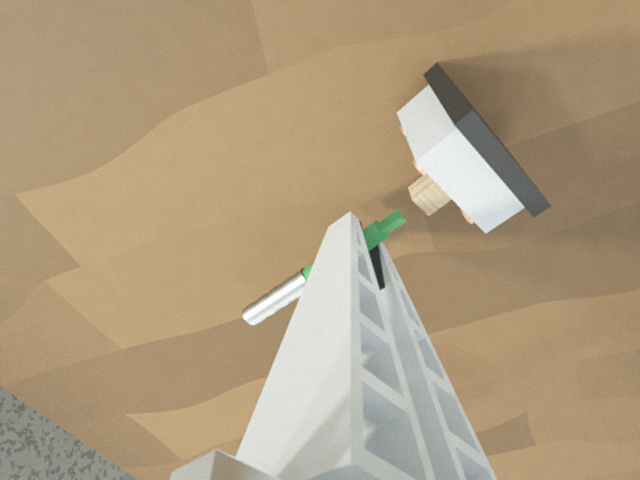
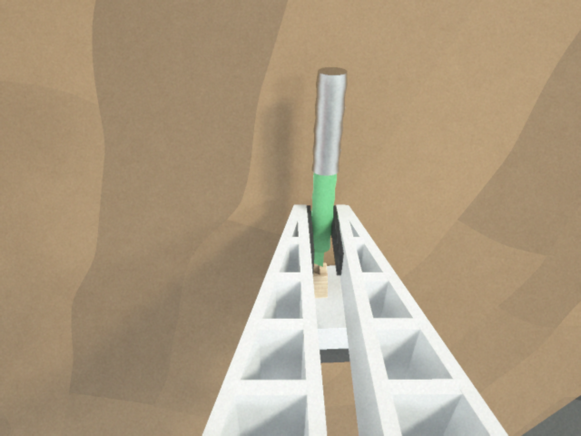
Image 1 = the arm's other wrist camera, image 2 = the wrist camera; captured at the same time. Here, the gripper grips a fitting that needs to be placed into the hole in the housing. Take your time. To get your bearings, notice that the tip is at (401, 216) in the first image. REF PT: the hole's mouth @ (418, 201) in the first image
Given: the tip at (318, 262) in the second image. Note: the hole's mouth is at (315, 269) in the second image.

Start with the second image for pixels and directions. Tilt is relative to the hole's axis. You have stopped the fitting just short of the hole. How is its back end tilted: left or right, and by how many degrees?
Right, 4°
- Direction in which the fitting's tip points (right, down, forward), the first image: [0.75, -0.52, -0.40]
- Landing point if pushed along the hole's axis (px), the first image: (417, 204)
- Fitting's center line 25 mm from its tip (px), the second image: (322, 212)
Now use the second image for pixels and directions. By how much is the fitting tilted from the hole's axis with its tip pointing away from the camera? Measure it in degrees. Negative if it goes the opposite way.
-1
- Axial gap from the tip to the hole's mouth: 0.68 cm
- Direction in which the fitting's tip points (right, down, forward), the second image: [-0.01, 0.79, 0.61]
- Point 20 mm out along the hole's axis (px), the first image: (374, 234)
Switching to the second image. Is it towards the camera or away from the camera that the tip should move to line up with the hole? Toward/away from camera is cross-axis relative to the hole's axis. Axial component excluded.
Away
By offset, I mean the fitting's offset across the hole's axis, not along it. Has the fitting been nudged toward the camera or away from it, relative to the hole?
Toward it
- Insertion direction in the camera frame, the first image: [0.71, -0.57, -0.42]
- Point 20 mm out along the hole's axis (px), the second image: (314, 233)
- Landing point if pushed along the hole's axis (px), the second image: (318, 274)
